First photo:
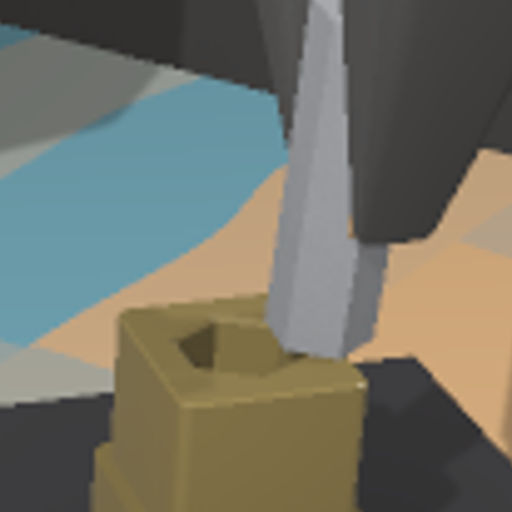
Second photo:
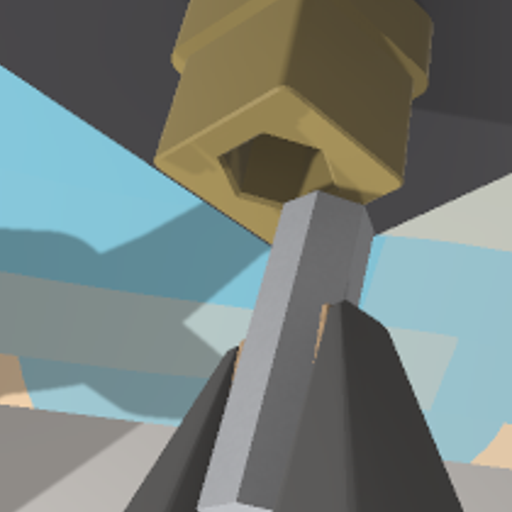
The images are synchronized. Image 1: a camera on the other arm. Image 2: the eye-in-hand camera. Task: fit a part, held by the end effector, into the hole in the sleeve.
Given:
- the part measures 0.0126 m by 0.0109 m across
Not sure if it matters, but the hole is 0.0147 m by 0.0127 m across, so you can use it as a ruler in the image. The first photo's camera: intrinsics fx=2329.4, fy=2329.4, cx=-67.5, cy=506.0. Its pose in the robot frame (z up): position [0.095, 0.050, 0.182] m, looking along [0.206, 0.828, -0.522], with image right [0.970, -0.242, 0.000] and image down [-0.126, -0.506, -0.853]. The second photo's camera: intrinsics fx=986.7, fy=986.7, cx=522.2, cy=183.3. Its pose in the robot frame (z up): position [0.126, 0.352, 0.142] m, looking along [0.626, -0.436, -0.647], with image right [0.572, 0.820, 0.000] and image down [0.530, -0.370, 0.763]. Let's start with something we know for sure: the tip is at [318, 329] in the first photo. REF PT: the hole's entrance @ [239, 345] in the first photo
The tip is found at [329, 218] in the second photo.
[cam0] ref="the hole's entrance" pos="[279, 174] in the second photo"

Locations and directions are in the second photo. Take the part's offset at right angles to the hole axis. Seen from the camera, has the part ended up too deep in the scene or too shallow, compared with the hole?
Too deep
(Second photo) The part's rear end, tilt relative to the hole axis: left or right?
left
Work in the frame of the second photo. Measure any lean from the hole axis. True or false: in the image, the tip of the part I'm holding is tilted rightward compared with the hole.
True
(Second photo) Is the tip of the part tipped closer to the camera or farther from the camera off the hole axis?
closer
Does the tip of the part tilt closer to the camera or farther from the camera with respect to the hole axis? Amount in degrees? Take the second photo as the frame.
closer, 5 degrees
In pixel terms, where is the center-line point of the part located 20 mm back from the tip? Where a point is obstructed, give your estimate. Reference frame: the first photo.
[343, 177]
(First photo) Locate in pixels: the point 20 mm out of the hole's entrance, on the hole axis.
[252, 183]
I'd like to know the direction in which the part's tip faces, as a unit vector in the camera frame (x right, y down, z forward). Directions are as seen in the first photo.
[-0.03, 0.79, 0.61]
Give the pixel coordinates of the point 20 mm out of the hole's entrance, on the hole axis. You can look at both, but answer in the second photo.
[252, 305]
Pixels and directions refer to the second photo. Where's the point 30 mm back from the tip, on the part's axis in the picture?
[276, 430]
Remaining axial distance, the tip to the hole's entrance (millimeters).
0.9 mm
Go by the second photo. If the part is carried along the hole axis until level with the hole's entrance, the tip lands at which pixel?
[330, 213]
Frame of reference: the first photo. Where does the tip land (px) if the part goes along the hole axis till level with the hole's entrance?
[318, 336]
